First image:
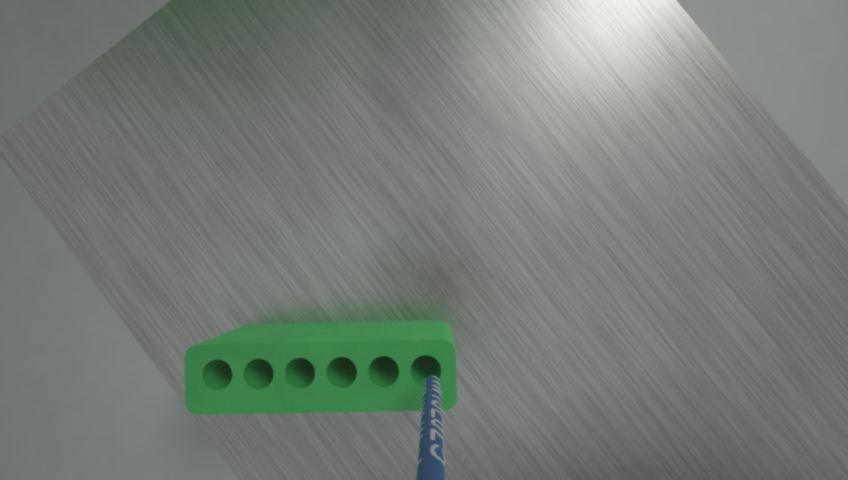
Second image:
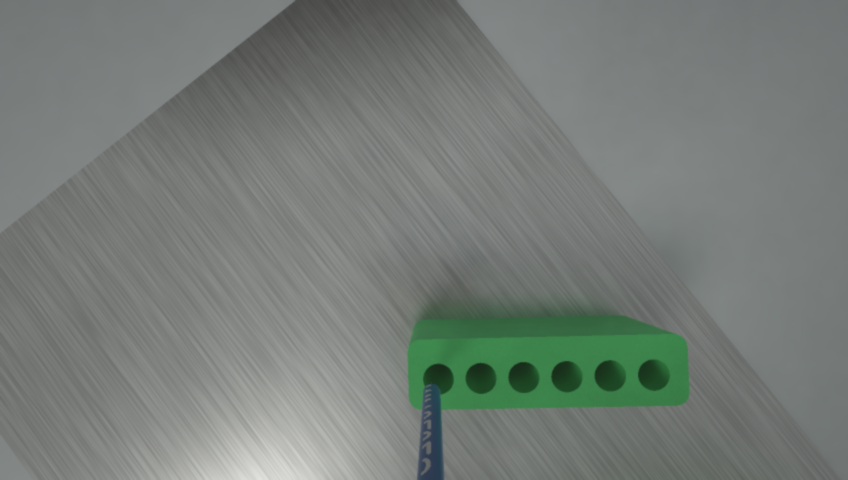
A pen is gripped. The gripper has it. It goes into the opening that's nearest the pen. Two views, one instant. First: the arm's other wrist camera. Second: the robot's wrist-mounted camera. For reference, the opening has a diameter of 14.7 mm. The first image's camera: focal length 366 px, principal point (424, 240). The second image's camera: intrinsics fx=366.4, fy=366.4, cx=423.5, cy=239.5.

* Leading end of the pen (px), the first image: (432, 374)
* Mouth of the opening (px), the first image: (425, 370)
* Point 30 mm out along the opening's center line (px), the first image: (424, 396)
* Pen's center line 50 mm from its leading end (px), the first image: (431, 427)
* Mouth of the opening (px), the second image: (438, 379)
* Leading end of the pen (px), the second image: (431, 382)
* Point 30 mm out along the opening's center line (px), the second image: (439, 406)
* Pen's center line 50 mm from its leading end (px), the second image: (431, 439)
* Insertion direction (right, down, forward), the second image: [0.03, 0.02, 1.00]
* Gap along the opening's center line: 5.3 mm
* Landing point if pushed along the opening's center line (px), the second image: (431, 378)
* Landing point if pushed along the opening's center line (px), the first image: (432, 371)
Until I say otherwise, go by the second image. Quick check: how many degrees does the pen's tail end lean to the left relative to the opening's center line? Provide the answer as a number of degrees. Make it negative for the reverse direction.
0
